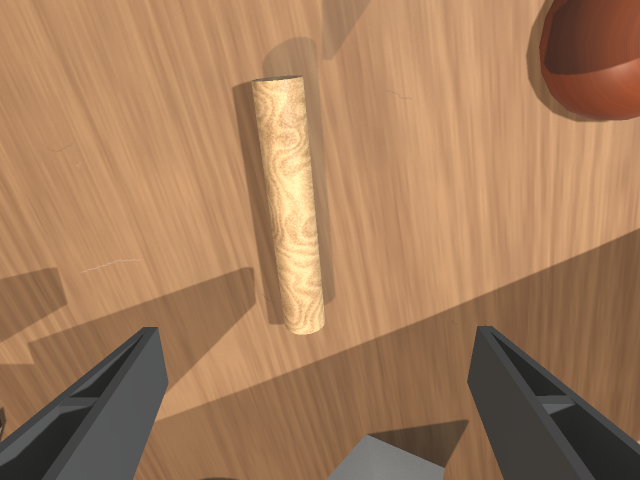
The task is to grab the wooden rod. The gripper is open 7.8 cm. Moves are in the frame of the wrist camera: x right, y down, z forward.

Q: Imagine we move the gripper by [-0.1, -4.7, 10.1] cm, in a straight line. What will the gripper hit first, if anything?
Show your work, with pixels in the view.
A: Path of the gripper's tip: [318, 355] to [317, 204]
Height above the table: 10.3 cm to -0.8 cm
After 10.3 cm, a finger hits the table at [407, 191].
Answer: The table

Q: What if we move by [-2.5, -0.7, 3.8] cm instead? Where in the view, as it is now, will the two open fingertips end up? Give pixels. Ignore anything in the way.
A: [130, 306] and [360, 305]

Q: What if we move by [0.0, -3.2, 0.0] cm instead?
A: [163, 229] and [471, 229]
